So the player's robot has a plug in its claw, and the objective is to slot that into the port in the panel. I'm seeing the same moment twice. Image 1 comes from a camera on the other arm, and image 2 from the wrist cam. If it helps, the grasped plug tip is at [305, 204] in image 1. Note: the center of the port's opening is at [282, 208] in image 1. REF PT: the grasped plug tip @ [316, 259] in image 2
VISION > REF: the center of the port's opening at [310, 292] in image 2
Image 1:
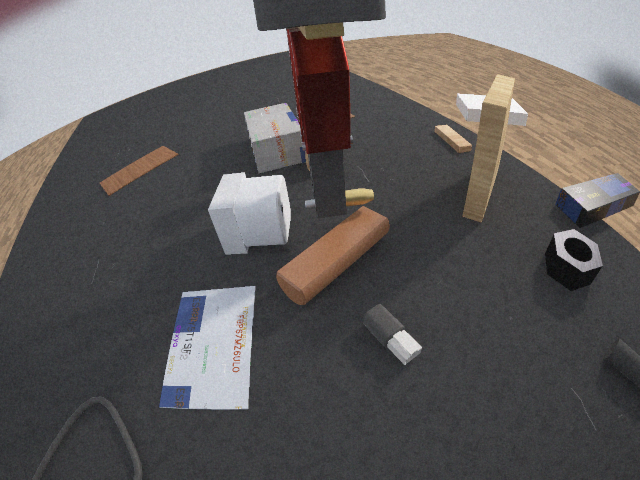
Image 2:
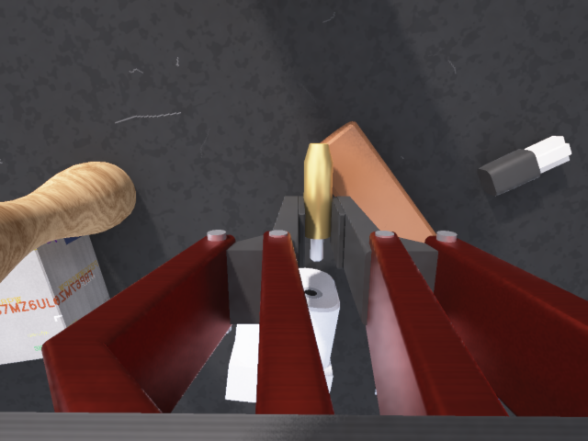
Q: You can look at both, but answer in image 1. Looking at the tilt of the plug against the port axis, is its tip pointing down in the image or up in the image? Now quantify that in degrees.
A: down, 4.6°
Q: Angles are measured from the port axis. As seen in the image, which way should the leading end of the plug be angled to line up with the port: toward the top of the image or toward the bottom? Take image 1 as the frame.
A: top
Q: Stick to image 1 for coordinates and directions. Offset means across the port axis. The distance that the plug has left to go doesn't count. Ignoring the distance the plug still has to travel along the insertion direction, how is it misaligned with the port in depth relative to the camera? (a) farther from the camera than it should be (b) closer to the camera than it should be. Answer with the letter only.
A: b
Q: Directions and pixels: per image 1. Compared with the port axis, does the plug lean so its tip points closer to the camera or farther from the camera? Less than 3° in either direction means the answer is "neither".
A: closer
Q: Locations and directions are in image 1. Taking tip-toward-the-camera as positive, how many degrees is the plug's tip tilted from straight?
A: 6.4 degrees
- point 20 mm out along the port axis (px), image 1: [310, 206]
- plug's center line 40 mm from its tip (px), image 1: [361, 196]
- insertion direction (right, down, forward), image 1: [-1.00, 0.06, 0.08]
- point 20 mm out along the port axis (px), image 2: [317, 250]
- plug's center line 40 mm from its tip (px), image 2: [318, 164]
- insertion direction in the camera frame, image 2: [-0.14, 0.95, 0.27]
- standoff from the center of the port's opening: 16.6 mm
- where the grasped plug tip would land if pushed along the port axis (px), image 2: [310, 295]
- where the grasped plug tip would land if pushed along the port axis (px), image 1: [281, 206]
